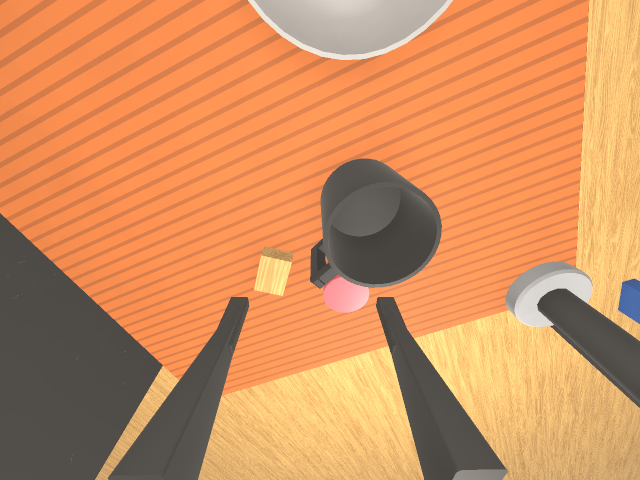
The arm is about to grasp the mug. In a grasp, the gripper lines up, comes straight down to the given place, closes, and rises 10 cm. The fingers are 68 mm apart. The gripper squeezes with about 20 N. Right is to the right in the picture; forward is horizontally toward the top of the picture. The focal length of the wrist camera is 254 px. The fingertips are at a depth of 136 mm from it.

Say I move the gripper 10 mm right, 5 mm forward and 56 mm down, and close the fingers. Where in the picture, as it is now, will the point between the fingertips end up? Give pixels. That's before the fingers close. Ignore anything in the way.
(327, 244)

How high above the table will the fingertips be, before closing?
95 mm

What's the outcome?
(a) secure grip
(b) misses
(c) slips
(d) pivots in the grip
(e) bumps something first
b

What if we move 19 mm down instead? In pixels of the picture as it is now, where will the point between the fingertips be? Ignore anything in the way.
(313, 280)

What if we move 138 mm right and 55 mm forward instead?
(621, 200)
